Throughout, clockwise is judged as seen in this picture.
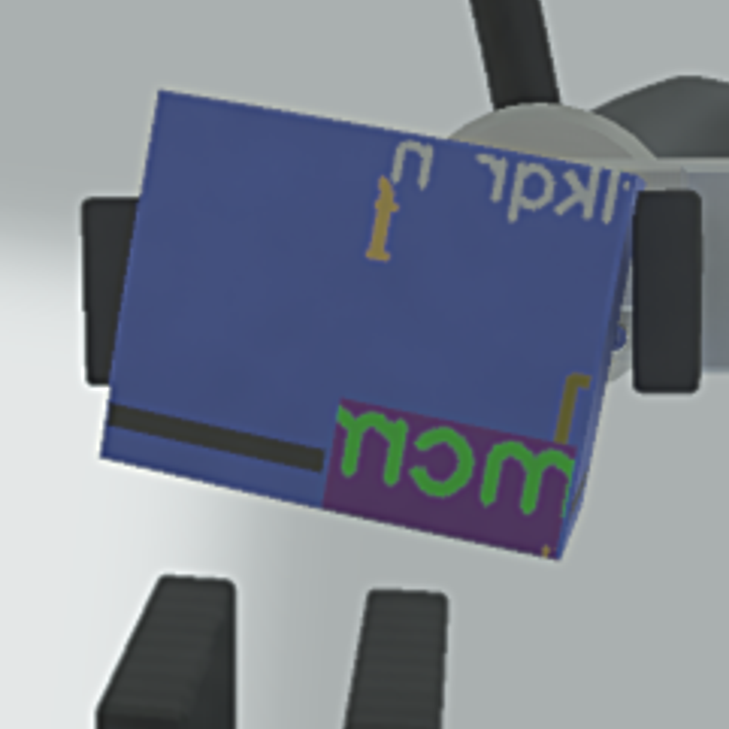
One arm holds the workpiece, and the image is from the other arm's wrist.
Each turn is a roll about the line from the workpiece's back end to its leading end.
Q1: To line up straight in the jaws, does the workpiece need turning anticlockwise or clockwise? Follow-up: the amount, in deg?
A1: Anticlockwise, 11 degrees
